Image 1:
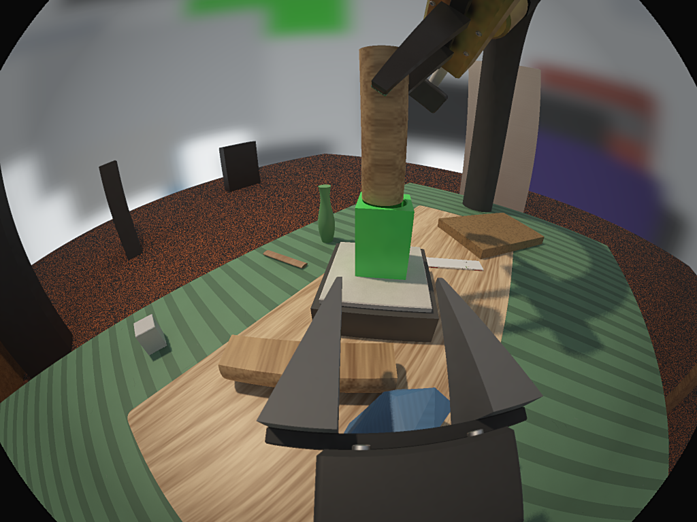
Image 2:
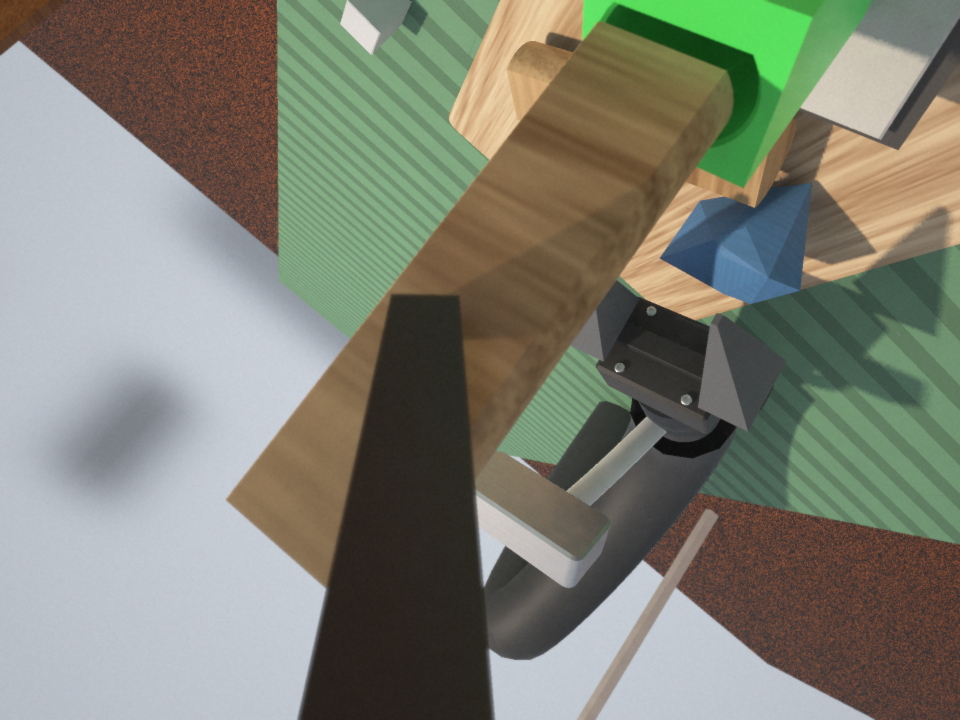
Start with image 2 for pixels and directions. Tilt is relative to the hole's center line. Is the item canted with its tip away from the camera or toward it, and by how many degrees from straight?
Tip toward the camera, 5°

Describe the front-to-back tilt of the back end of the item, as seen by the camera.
Leaning away from the camera

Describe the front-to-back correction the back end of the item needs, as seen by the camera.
Leaning toward the camera

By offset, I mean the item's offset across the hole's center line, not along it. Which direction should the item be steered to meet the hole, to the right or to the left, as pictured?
It should be steered to the right.

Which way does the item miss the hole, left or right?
left

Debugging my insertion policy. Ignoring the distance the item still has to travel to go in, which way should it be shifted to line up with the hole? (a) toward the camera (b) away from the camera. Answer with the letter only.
a
